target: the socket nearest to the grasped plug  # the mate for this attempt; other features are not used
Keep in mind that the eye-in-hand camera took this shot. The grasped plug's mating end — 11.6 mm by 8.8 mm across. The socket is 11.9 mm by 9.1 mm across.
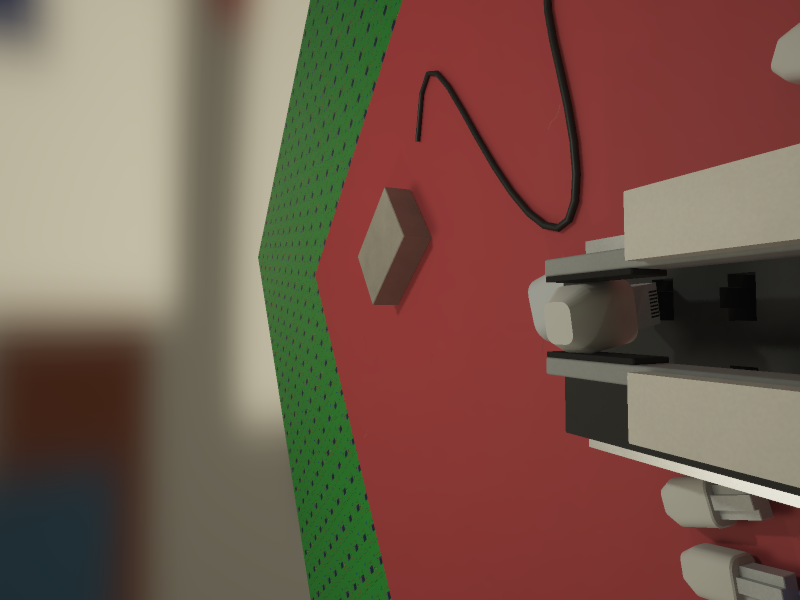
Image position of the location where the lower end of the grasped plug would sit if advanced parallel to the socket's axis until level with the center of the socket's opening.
(657, 303)
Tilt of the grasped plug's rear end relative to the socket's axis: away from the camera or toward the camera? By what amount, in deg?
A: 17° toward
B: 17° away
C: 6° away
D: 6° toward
D
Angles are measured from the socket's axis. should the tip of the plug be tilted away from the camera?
no
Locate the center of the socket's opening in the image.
(662, 299)
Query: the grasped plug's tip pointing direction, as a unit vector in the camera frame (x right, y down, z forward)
[0.85, -0.13, 0.51]
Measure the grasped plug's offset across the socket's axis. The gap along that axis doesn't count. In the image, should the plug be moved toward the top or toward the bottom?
Top
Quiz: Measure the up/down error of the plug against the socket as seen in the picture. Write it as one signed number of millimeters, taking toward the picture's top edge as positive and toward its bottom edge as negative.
-1 mm
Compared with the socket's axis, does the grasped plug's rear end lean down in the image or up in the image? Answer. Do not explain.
Down
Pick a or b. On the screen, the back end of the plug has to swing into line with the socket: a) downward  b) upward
b
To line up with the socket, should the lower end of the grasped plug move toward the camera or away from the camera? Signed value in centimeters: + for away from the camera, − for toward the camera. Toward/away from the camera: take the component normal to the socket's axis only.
-0.2
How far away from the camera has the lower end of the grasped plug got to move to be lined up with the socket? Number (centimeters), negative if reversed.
-0.2
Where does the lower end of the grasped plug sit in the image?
(648, 303)
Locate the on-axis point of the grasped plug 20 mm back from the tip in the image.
(602, 313)
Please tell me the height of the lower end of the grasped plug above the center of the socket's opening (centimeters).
0.4
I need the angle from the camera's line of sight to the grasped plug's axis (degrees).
35
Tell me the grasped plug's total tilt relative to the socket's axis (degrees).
10
